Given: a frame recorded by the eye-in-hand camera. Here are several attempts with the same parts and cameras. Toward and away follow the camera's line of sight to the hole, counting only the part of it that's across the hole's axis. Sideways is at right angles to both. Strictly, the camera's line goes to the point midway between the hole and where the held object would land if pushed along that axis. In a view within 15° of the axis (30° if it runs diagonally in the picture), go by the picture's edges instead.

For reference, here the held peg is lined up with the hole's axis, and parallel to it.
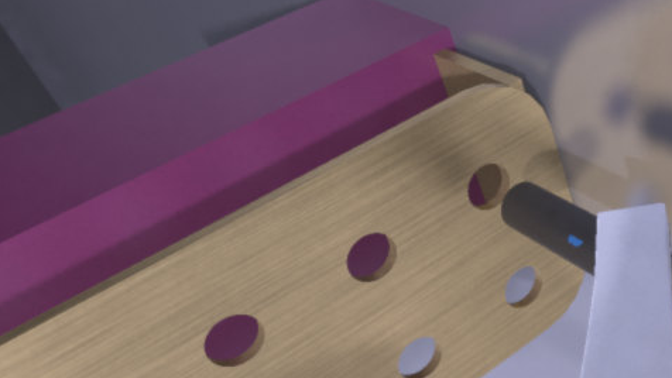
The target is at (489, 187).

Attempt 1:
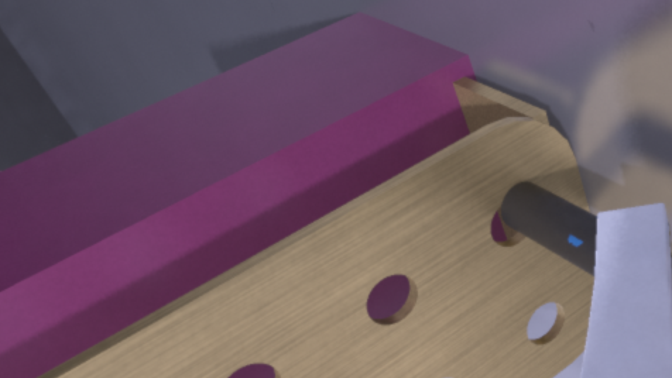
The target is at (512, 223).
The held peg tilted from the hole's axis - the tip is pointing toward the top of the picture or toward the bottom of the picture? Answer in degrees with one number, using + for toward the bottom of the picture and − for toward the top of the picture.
0.0
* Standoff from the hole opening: 0.2 mm

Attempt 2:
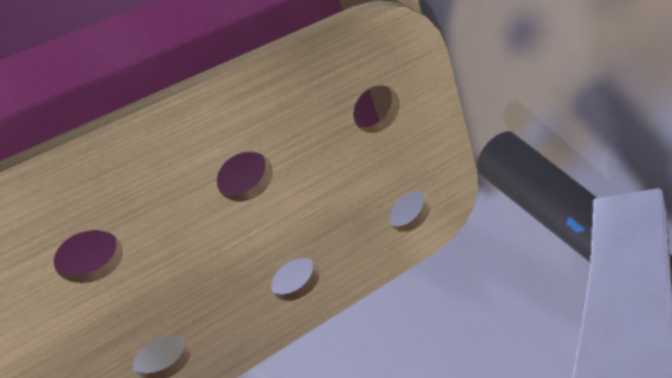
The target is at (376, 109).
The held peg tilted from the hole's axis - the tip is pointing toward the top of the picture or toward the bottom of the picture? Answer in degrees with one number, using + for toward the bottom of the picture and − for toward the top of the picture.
-2.4
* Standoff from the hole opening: 28.2 mm

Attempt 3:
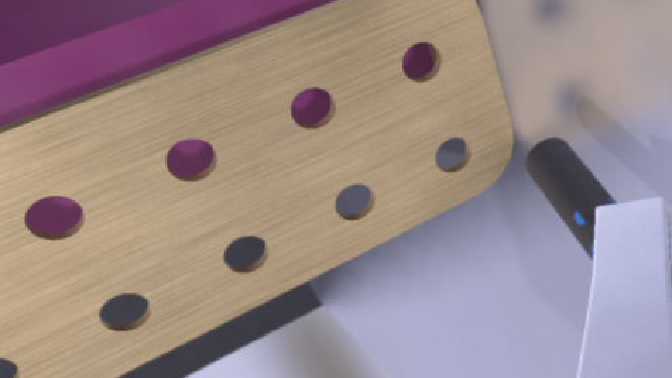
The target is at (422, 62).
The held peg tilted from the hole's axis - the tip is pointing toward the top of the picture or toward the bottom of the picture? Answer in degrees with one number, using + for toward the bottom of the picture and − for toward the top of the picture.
-9.2
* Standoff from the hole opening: 56.5 mm

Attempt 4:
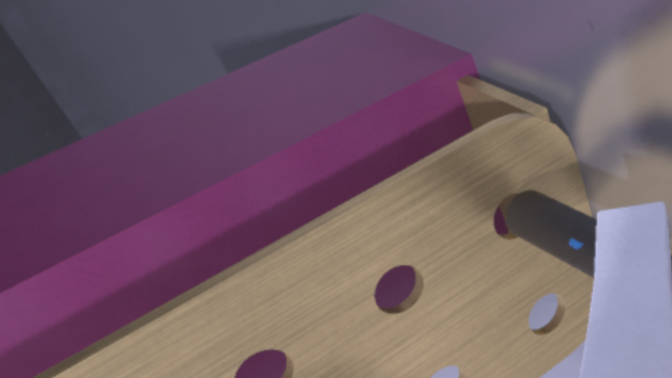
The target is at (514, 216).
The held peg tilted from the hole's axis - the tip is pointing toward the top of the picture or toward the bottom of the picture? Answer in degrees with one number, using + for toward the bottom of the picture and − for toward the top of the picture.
1.4
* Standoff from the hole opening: 4.9 mm

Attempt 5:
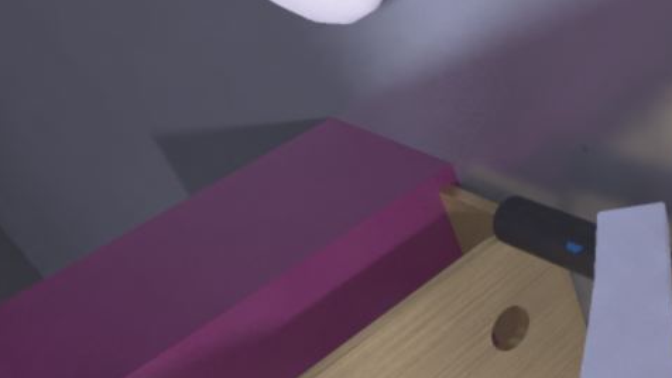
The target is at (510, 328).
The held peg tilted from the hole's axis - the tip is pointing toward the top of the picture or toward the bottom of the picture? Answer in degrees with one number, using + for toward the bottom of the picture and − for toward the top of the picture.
0.9
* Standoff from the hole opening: 0.3 mm

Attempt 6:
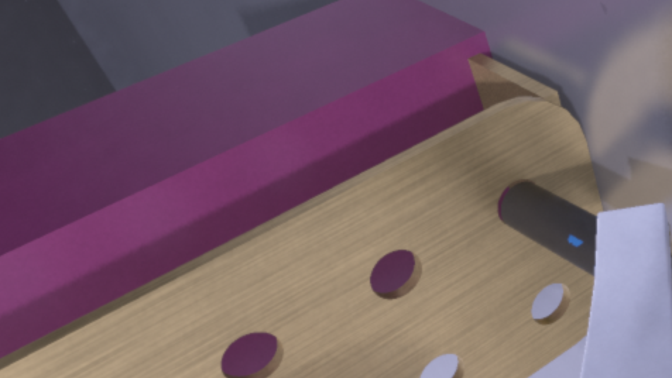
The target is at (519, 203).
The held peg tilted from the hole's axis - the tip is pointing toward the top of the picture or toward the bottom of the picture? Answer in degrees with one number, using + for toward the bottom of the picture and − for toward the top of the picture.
3.4
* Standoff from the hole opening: 0.4 mm

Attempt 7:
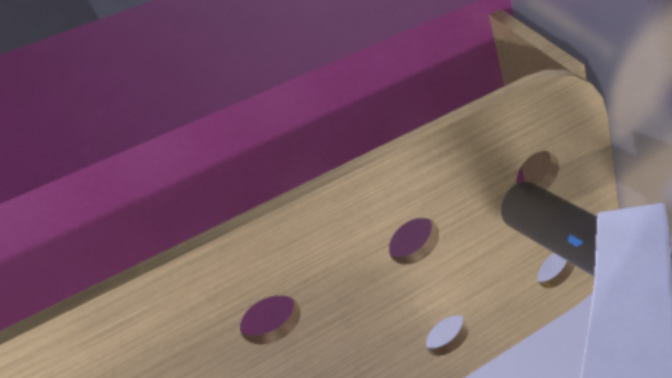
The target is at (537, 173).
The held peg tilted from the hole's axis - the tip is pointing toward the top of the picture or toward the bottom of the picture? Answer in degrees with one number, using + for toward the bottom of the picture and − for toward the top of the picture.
8.4
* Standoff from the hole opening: 0.9 mm
